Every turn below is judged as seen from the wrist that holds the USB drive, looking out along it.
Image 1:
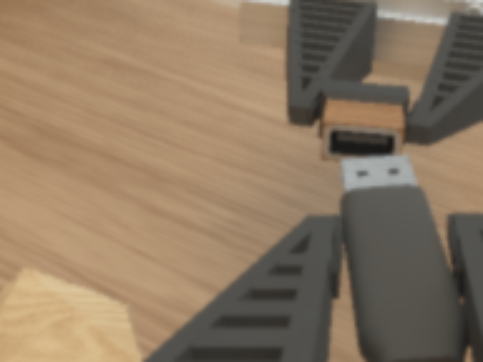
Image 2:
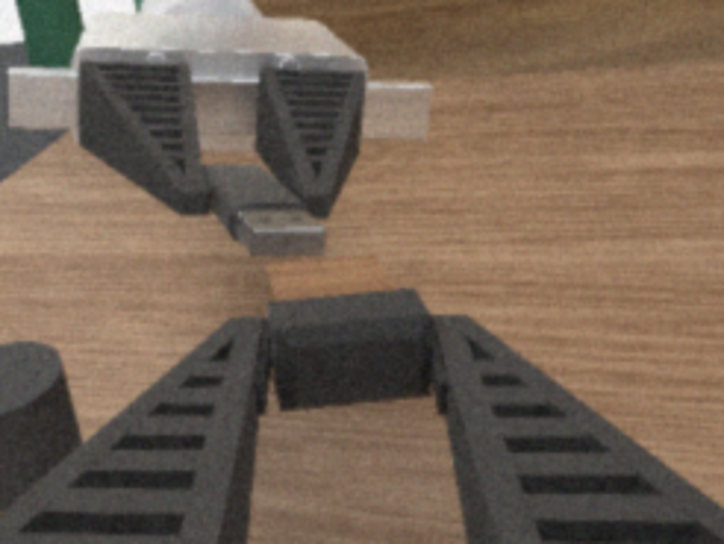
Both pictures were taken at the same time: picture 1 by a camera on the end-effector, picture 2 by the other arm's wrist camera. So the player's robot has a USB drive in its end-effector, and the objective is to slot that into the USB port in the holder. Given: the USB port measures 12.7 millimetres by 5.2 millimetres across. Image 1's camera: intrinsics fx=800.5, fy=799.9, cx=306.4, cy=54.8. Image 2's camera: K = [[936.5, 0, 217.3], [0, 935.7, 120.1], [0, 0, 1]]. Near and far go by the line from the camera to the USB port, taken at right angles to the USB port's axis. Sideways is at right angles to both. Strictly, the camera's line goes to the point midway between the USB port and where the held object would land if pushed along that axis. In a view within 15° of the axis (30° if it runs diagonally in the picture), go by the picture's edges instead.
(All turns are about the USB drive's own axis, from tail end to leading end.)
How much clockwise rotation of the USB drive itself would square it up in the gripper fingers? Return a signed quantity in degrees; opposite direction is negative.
0
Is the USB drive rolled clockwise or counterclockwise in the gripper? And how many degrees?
0°
